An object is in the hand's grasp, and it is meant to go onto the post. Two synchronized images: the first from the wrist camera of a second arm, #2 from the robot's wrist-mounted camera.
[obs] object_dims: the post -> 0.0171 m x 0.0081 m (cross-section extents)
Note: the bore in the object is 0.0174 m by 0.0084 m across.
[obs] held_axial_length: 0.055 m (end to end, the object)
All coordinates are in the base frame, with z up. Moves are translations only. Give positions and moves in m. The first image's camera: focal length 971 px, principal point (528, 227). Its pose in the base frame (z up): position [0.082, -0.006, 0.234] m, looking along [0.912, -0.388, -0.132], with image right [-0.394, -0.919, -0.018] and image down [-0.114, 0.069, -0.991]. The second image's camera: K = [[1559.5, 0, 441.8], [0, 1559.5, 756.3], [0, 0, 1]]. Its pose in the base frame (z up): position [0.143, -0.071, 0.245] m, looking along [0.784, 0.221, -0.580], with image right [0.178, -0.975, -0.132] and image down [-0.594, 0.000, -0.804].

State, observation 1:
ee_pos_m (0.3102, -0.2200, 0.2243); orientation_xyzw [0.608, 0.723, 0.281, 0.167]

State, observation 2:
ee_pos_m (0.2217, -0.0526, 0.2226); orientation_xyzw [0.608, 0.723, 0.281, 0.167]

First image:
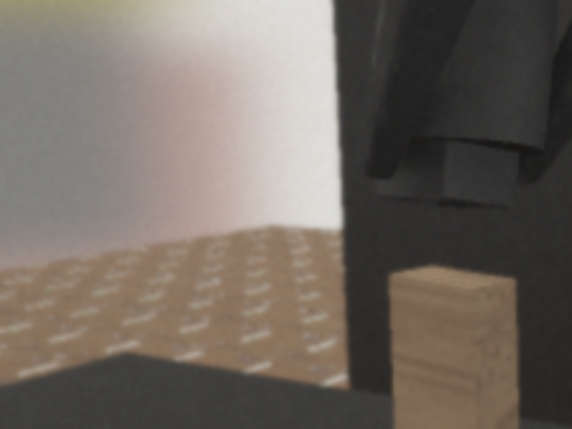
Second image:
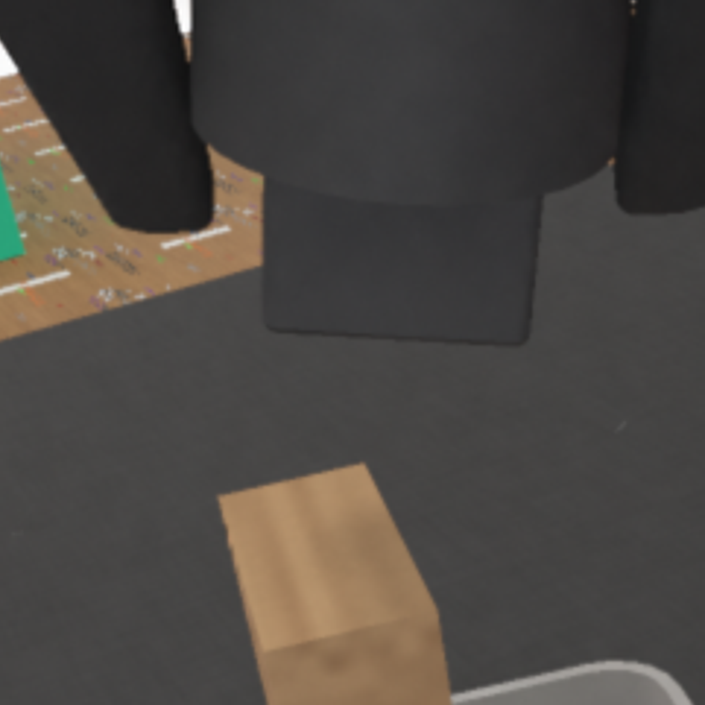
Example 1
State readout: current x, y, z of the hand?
(0.2217, -0.0526, 0.2226)

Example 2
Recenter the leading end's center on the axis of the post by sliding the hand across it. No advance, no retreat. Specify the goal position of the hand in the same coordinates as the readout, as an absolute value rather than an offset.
(0.2097, -0.0497, 0.2226)
